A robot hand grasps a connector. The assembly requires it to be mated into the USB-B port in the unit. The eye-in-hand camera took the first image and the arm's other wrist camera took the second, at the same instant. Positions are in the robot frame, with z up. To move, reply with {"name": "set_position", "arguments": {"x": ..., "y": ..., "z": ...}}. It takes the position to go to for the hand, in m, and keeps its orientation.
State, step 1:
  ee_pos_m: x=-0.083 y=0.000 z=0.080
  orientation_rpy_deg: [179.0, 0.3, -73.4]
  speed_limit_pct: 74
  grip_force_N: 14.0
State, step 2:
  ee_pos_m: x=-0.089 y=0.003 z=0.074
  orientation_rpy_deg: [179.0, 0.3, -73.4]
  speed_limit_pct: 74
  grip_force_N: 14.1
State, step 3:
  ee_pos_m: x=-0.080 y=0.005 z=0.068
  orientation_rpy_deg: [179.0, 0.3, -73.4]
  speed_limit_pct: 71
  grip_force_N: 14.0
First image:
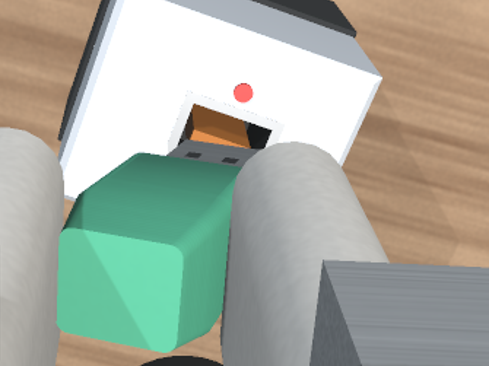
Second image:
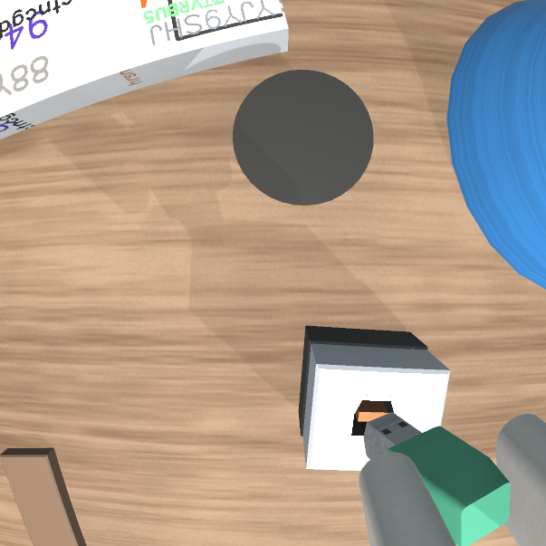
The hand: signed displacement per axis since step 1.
x=0.003 y=0.005 z=-0.012

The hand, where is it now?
x=-0.080 y=0.005 z=0.068

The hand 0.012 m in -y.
{"name": "set_position", "arguments": {"x": -0.080, "y": -0.007, "z": 0.068}}
